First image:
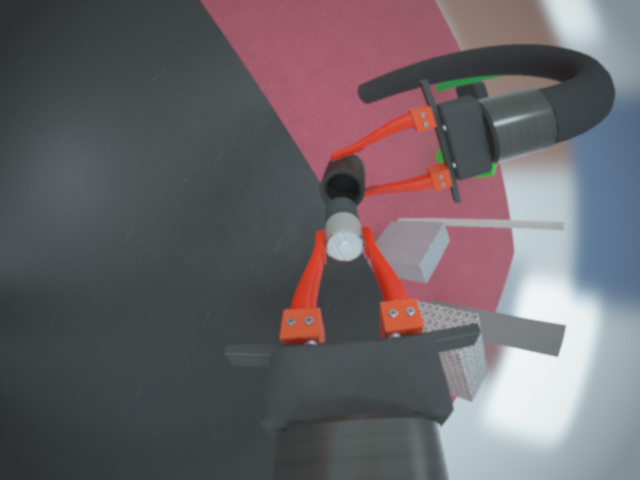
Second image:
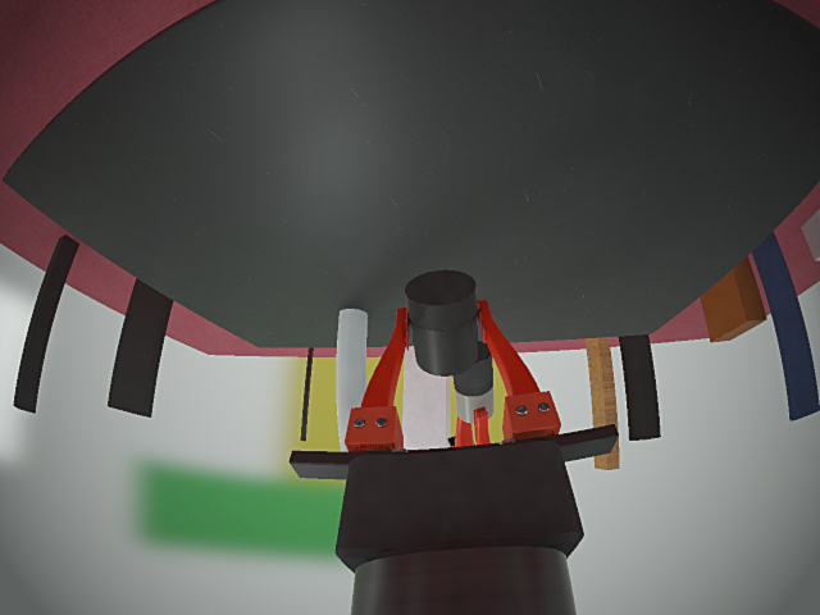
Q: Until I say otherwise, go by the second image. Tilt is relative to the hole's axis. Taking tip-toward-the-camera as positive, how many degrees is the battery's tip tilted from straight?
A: -7.2 degrees
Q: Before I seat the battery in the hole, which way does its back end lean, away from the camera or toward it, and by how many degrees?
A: Toward the camera, by 7.2 degrees.
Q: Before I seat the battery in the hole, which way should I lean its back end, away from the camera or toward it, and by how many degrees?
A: Away from the camera, by 7.2 degrees.
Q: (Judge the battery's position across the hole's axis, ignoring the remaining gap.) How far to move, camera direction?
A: 7.5 mm toward the camera.
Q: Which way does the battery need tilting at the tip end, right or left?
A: Right
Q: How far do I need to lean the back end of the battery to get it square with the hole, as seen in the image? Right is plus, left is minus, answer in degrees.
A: -2.1°
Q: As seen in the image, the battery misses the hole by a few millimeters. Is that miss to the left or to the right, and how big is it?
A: To the right, 14.9 mm
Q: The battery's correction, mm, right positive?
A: -14.9 mm
